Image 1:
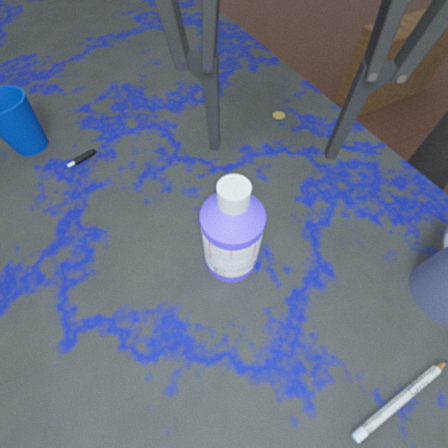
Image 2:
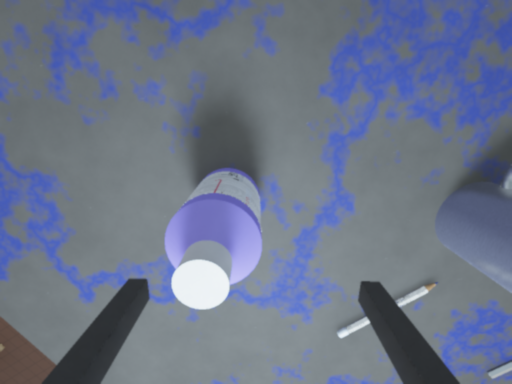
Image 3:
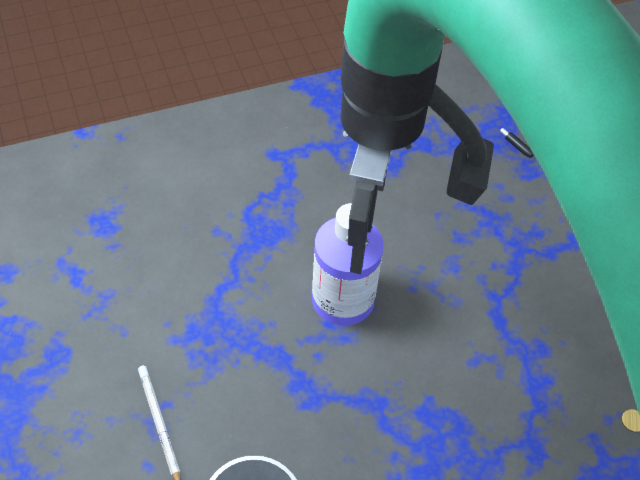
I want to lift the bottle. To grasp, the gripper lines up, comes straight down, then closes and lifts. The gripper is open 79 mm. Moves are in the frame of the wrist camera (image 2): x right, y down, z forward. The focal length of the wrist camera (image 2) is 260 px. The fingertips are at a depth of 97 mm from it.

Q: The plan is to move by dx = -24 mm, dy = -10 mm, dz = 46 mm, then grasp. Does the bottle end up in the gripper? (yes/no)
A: no

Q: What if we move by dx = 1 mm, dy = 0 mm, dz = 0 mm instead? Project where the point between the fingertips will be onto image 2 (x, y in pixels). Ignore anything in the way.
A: (257, 290)

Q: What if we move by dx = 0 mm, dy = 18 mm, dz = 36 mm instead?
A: (254, 298)

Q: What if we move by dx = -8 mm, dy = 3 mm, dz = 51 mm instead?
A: (241, 260)

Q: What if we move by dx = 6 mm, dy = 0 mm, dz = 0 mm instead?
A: (270, 290)
